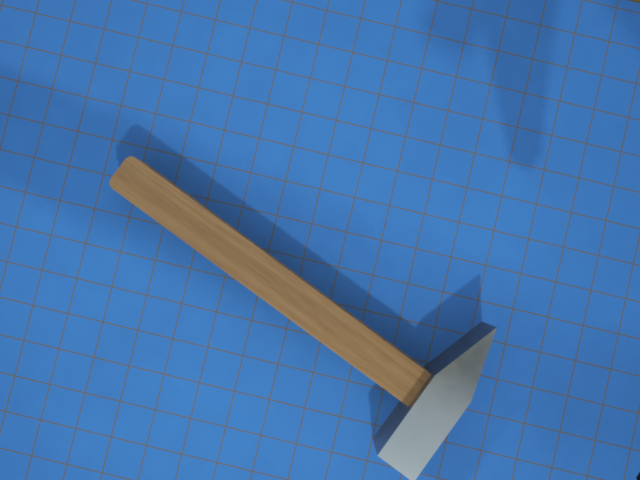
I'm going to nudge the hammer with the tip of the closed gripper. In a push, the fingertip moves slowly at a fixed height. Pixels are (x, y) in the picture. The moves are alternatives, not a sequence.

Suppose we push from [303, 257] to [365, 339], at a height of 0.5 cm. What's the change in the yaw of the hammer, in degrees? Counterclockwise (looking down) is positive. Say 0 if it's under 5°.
17

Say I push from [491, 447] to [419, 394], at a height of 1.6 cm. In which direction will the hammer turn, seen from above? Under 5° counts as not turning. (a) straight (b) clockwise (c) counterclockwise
a

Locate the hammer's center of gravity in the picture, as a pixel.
[410, 388]

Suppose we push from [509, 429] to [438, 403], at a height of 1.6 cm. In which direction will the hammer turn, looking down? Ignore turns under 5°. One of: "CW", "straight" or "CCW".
straight

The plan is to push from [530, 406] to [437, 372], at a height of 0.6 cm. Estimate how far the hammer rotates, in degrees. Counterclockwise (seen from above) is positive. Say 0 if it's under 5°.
8

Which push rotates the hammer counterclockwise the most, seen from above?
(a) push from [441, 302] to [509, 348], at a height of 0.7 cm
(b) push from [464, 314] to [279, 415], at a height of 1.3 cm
(b)
